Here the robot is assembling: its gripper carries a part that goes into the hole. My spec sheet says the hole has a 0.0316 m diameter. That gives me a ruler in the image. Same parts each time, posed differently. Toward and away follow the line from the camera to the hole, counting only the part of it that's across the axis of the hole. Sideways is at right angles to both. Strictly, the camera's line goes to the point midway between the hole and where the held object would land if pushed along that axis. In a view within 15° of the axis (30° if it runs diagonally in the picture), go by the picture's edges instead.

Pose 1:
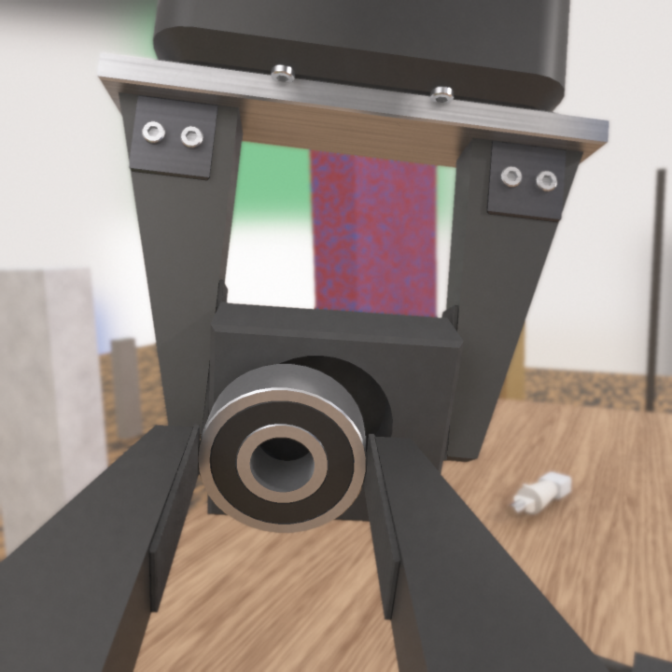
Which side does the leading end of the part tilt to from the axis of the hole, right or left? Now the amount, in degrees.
3 degrees right

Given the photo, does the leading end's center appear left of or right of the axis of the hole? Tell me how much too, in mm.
5.8 mm left

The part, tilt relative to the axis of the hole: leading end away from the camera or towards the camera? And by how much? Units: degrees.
1 degree towards

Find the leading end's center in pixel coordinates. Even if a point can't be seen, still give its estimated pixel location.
(286, 435)

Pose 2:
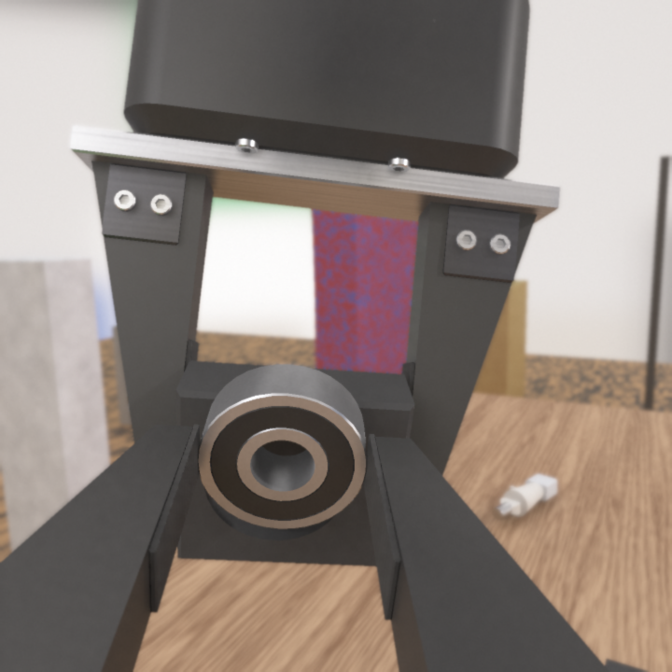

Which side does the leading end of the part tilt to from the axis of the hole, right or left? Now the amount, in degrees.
1 degree right

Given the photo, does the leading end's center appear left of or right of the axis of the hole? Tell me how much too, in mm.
1.0 mm right

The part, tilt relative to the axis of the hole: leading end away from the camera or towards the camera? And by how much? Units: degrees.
5 degrees towards

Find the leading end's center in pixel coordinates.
(285, 432)

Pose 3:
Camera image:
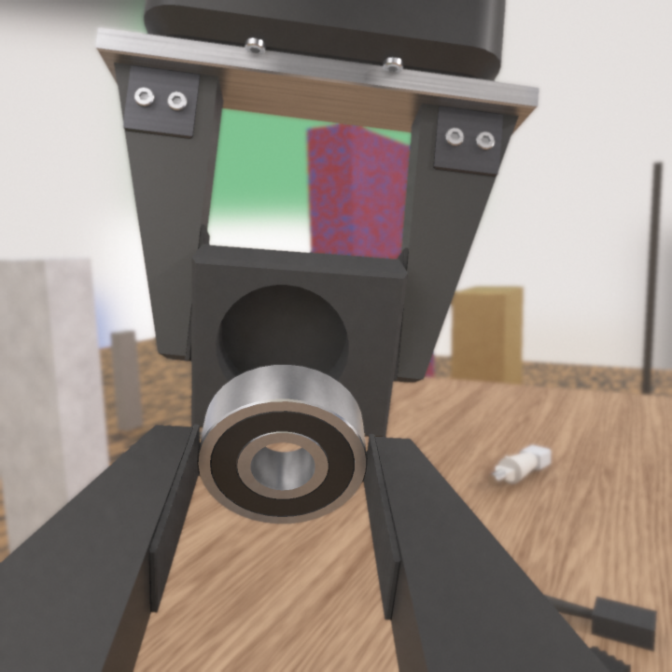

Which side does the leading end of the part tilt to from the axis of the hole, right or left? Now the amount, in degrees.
1 degree left

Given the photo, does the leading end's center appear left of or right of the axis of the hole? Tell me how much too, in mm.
1.9 mm right

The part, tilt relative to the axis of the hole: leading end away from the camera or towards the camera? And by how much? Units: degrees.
12 degrees towards

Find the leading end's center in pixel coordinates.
(284, 429)

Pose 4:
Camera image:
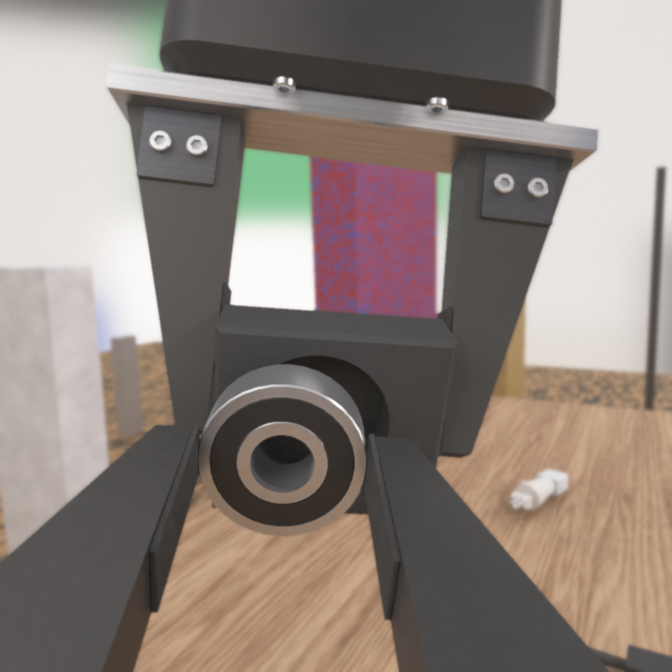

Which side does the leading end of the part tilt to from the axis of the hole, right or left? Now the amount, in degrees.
2 degrees right

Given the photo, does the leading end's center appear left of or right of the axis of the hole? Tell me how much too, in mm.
6.1 mm left

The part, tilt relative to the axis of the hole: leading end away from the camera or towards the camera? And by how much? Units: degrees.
3 degrees away

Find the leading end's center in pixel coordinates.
(286, 437)

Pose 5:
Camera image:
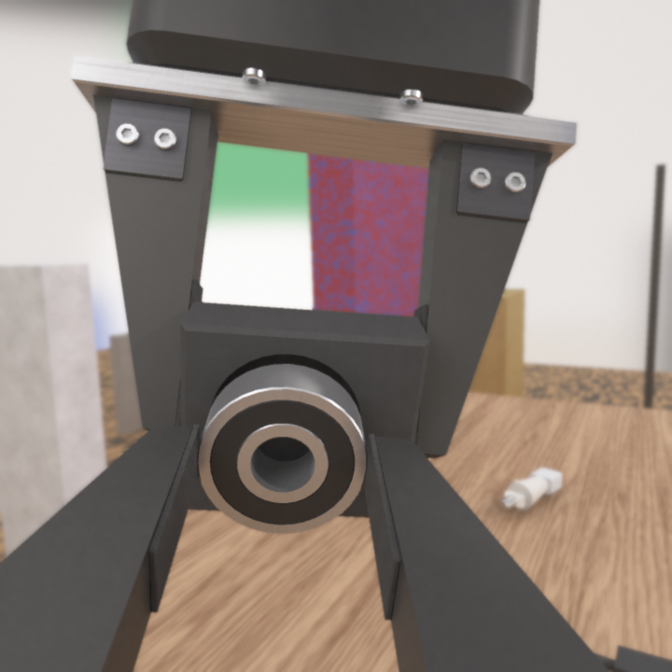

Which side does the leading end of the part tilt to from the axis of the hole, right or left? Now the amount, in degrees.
0 degrees

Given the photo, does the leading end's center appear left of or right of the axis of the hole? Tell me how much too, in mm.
0.0 mm

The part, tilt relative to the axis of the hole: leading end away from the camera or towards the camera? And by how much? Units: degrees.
0 degrees

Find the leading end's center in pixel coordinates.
(284, 436)

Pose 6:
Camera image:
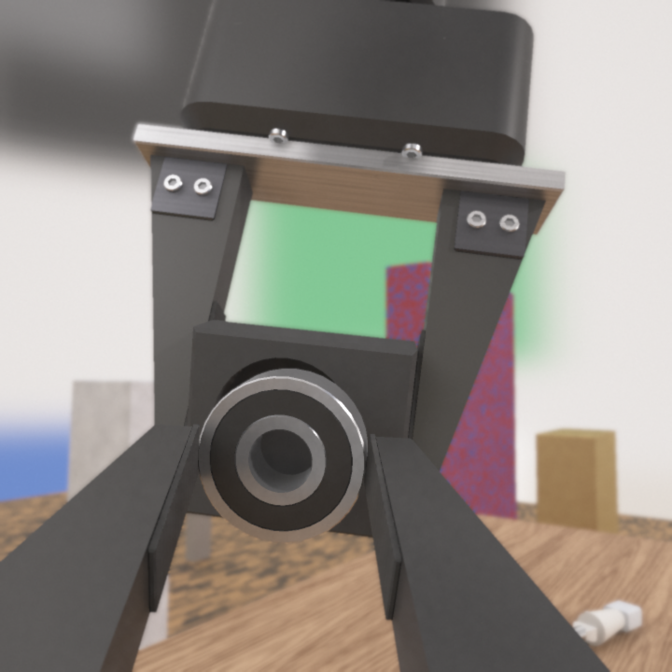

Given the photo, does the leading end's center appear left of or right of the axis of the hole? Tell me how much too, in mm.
3.4 mm right

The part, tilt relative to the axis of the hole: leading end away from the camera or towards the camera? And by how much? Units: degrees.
2 degrees away

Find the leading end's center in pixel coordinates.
(289, 445)

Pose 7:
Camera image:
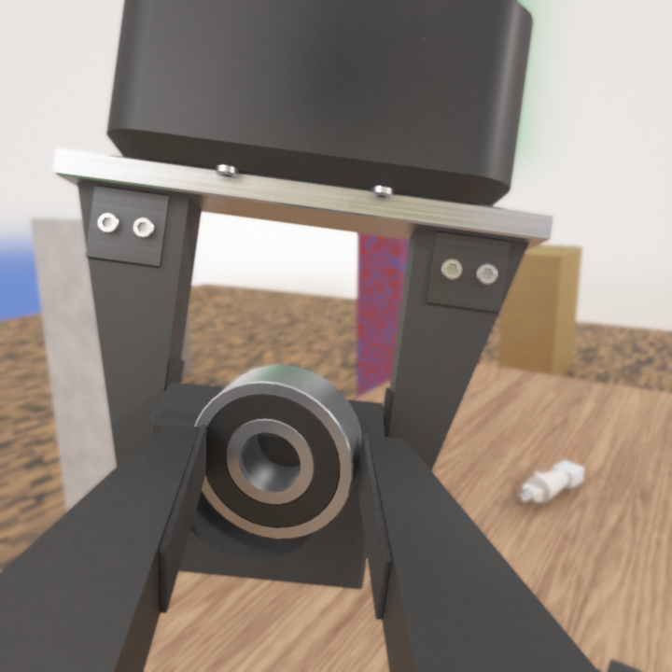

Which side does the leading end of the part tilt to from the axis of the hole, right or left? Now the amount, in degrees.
12 degrees right

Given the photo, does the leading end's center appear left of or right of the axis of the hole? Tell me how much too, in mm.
4.3 mm right

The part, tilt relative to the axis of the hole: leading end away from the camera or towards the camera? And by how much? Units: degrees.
9 degrees away

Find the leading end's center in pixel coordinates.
(285, 439)
